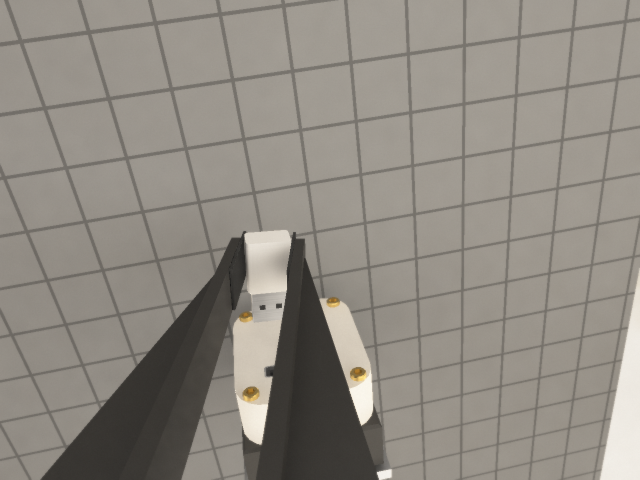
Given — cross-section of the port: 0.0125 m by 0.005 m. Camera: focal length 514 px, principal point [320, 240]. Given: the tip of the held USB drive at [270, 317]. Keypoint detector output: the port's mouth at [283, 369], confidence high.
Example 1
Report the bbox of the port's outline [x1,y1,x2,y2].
[265, 361, 301, 377]
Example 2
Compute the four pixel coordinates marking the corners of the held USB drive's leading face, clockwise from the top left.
[251, 315], [287, 311], [289, 319], [253, 323]
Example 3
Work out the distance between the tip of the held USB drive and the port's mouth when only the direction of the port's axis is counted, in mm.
22 mm
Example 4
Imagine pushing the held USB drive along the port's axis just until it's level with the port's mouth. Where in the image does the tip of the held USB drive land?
[279, 369]
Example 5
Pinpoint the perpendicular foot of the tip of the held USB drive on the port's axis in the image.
[275, 316]
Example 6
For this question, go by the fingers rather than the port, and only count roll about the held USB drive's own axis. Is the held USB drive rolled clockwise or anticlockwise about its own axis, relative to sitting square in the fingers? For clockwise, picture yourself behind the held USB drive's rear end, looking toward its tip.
Anticlockwise
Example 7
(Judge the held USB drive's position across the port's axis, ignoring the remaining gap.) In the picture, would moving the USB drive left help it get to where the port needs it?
No
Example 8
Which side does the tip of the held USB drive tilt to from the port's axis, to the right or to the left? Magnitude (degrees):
Left, 5.6°
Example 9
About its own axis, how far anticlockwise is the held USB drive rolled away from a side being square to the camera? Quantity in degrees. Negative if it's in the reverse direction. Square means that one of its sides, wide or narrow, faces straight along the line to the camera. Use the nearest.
5.3
